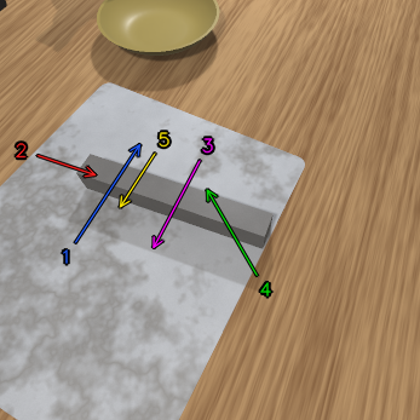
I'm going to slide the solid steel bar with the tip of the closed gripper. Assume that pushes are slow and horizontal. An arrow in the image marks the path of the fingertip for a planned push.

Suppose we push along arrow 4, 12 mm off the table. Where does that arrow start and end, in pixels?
From (256, 275) to (207, 190)

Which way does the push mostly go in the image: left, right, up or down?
up

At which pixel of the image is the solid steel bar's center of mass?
(174, 200)

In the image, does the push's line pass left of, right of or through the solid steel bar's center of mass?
Right of it

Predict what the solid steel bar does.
It slides, and turns counterclockwise by about 25° (seen from above).
